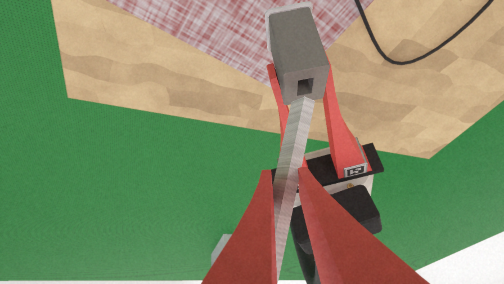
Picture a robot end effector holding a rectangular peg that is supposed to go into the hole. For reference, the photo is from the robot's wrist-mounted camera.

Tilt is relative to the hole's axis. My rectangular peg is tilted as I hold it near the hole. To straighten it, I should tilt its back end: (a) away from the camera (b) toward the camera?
b

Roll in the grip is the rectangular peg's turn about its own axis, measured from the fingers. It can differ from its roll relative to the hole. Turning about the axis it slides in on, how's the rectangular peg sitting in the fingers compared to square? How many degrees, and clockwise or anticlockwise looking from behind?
31 degrees clockwise

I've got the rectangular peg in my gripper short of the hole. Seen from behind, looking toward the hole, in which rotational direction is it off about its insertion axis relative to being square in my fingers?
Clockwise

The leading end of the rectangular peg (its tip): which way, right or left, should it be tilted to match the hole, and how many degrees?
Left, 25°

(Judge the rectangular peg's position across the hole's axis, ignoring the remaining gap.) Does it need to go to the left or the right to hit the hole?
right

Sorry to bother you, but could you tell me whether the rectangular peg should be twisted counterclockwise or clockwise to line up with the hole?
Counterclockwise

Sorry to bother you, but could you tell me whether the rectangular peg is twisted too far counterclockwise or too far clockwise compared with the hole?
Clockwise

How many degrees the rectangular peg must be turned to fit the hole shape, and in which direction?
32° counterclockwise

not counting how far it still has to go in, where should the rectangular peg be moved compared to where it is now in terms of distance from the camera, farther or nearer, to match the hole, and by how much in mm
farther, 2 mm
